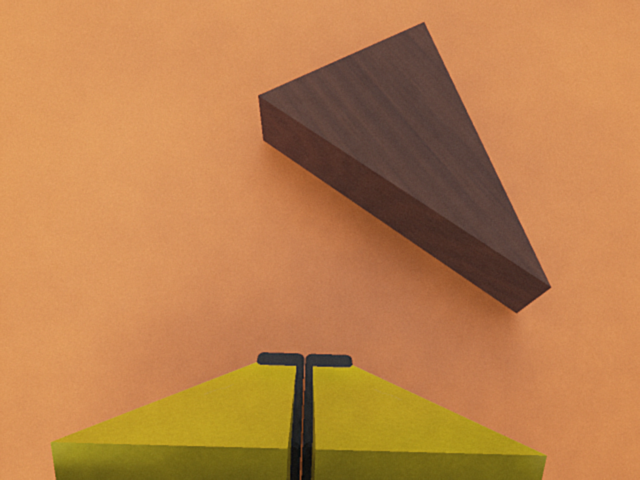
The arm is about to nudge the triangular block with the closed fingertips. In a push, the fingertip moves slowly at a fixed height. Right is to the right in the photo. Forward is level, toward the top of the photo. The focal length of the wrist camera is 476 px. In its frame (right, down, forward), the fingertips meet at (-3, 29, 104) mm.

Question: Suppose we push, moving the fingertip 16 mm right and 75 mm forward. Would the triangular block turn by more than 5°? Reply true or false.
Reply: true

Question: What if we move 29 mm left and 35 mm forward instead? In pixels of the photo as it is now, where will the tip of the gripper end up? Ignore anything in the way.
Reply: (188, 227)
